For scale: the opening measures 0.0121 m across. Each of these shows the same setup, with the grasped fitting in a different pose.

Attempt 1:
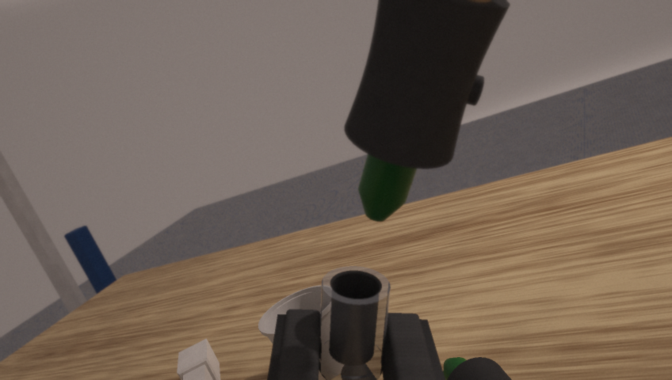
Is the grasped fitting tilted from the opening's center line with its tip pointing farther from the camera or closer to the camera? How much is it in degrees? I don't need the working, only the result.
8° farther
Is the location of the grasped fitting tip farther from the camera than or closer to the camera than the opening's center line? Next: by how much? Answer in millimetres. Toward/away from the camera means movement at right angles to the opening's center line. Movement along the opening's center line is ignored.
1.9 mm farther

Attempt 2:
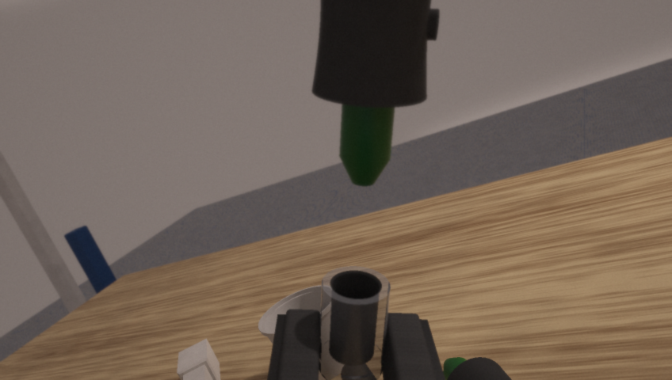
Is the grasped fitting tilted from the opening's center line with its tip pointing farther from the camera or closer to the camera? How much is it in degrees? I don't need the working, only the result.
0°
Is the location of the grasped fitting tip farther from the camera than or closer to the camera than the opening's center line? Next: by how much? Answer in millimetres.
0.0 mm

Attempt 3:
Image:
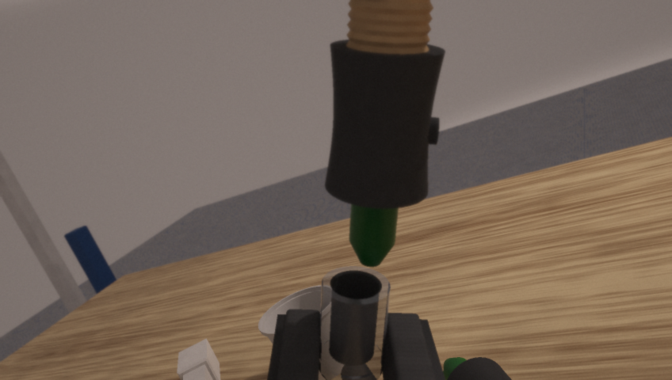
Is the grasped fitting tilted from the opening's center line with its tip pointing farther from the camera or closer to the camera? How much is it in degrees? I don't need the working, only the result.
0°
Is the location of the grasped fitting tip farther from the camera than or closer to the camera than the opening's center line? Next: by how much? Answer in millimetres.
4.2 mm farther

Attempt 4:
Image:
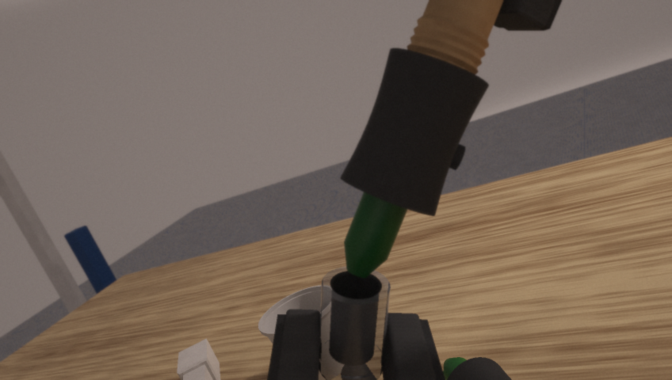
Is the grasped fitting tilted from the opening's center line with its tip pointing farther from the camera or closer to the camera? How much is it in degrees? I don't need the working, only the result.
17° closer
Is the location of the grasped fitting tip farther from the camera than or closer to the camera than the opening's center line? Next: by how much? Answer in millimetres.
0.0 mm

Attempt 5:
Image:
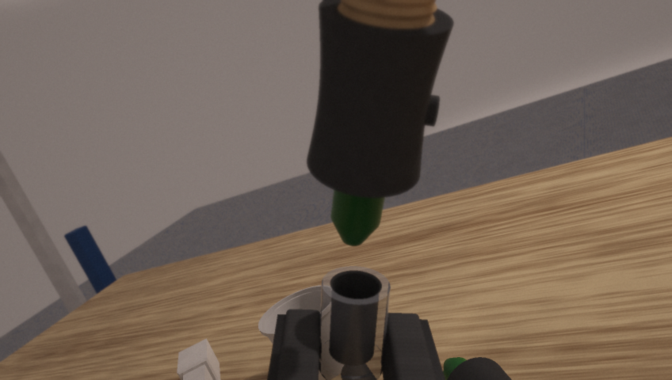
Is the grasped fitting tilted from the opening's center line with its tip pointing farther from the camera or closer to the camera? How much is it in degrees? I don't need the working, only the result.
11° farther
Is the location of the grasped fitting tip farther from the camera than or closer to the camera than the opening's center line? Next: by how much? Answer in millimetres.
1.8 mm closer

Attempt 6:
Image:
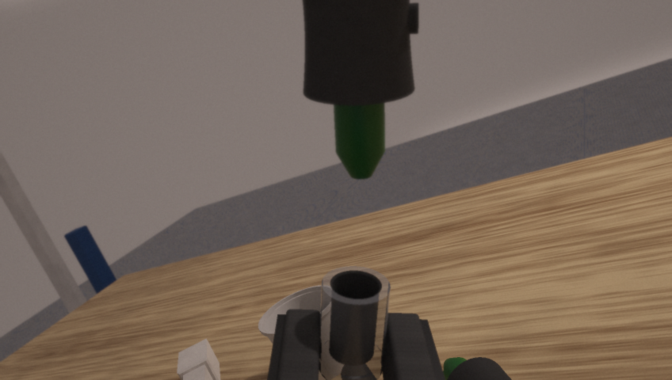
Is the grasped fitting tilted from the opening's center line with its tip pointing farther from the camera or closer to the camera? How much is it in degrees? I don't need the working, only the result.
2° farther
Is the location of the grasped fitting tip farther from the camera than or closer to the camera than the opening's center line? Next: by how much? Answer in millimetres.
4.7 mm farther

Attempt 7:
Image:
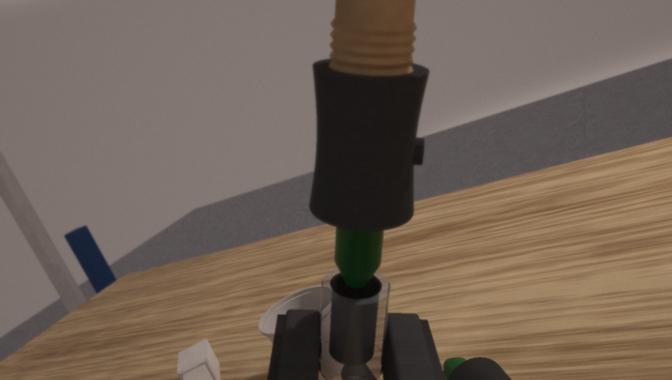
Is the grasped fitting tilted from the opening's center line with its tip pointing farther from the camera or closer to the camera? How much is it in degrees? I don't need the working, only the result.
0°
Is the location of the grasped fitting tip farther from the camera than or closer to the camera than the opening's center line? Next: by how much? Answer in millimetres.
0.1 mm farther

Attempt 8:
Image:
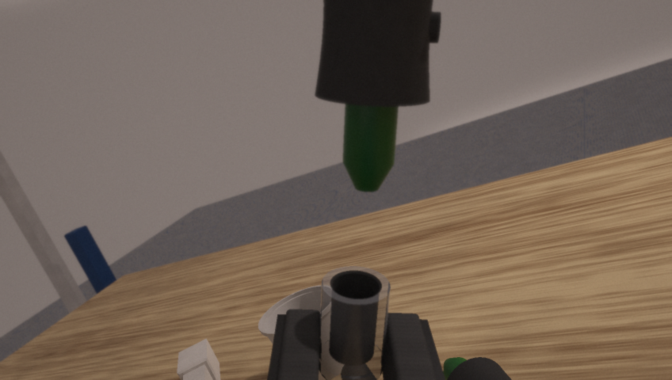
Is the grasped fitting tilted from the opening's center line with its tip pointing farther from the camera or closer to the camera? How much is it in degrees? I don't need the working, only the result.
5° closer
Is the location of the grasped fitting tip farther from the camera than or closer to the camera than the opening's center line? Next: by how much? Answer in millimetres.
2.1 mm closer
